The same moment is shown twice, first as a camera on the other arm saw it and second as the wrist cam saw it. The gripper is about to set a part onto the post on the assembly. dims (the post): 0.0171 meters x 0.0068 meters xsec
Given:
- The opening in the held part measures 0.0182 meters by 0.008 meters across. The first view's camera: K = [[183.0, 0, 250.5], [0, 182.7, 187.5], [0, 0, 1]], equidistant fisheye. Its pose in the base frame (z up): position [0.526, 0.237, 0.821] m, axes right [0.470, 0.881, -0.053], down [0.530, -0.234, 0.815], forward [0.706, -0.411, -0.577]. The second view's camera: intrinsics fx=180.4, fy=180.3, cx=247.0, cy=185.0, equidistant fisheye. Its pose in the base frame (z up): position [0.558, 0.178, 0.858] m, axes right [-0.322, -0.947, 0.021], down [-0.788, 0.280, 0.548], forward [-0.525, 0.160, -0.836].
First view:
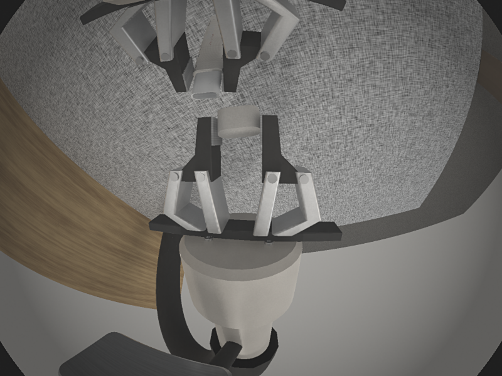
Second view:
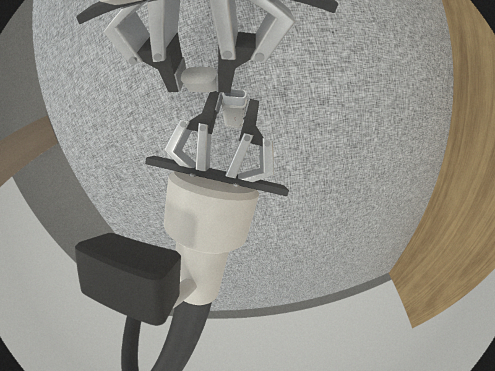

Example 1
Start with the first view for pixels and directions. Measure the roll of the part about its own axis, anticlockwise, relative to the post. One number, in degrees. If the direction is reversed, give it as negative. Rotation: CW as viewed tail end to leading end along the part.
-1

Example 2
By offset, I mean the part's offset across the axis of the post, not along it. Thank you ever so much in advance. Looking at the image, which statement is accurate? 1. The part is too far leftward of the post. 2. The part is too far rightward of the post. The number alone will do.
2

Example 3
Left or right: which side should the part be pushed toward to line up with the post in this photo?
left

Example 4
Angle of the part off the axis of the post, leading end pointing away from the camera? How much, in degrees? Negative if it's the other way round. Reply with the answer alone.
1

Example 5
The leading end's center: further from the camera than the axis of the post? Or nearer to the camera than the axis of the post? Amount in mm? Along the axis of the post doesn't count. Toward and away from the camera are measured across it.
nearer, 6.4 mm

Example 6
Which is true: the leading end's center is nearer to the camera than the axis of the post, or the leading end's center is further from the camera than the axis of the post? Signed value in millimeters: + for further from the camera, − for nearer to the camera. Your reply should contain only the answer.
-6.4

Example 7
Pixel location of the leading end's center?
(238, 111)

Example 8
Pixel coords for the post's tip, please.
(204, 95)

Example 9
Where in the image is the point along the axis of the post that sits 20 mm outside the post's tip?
(200, 125)

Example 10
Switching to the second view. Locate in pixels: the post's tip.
(234, 93)

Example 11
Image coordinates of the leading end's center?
(203, 84)

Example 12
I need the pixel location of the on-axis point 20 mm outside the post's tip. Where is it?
(235, 80)

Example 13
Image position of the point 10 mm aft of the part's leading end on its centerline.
(199, 77)

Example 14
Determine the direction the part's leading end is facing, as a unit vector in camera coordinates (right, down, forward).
[0.03, -0.07, 1.00]

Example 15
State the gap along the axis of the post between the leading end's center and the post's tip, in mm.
12.8 mm

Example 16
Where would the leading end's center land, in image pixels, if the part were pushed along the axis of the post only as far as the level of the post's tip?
(205, 92)

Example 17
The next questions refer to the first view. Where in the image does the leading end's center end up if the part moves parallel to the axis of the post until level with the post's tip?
(239, 92)

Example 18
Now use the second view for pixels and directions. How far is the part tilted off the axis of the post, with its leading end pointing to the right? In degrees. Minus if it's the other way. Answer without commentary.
6

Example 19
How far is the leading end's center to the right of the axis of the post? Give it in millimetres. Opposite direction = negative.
-20.2

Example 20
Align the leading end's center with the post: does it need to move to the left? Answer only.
no
